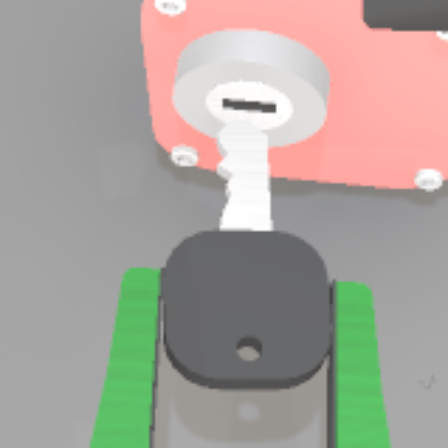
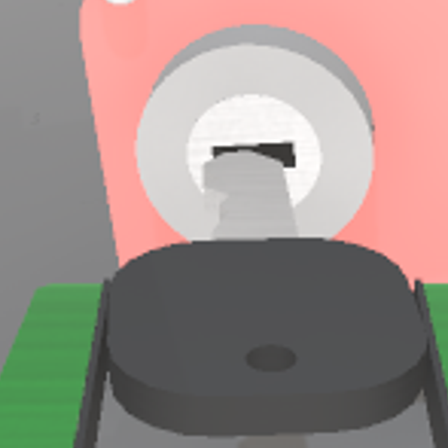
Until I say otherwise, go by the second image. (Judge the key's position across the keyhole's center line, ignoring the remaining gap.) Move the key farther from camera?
Yes
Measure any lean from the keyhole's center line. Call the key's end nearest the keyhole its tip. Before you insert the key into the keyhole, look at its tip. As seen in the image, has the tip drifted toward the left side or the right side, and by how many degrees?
The left side, 8 degrees
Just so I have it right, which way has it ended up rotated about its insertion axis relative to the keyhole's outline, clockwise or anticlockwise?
Clockwise
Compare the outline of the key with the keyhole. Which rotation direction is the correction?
Counterclockwise
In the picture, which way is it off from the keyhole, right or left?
left
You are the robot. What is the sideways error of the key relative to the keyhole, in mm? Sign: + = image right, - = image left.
-1.4 mm
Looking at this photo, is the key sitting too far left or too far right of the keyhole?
It's sitting too far left.
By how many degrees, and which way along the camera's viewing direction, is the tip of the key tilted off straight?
3° away from the camera
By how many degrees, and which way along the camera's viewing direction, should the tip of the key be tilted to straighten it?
3° toward the camera
